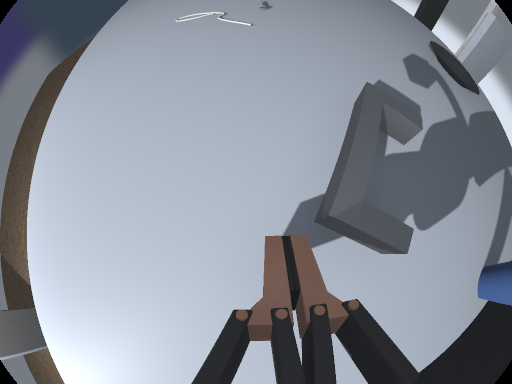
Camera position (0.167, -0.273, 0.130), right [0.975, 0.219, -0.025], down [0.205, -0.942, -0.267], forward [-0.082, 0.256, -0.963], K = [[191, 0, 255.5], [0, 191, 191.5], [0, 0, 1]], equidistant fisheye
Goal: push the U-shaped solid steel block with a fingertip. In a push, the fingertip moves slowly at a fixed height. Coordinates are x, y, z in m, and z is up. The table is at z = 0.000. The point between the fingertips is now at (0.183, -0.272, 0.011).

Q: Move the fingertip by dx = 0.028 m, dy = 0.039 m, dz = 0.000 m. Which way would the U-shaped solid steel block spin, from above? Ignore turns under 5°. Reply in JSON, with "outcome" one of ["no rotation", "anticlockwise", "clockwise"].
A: {"outcome": "no rotation"}

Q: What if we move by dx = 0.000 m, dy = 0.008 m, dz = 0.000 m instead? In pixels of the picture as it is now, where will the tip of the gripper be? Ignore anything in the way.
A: (287, 235)

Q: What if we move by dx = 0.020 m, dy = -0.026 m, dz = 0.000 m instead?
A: (307, 291)
